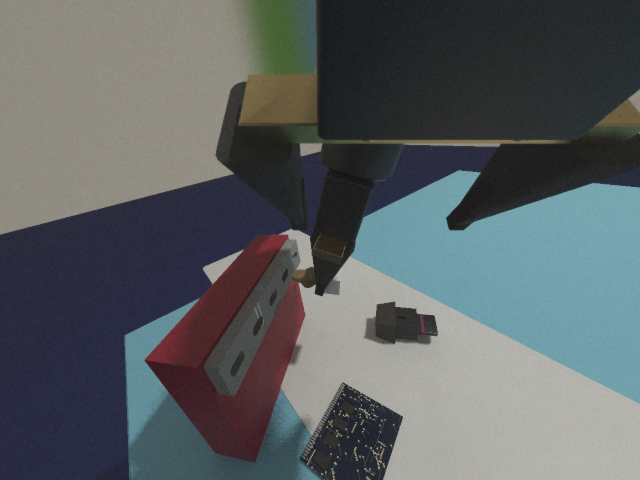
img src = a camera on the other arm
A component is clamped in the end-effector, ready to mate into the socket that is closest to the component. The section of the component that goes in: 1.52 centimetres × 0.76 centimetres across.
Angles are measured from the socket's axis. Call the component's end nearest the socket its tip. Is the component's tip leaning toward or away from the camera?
It's leaning toward the camera.
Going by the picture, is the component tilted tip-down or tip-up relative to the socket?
tip-up
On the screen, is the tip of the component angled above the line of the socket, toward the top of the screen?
Yes
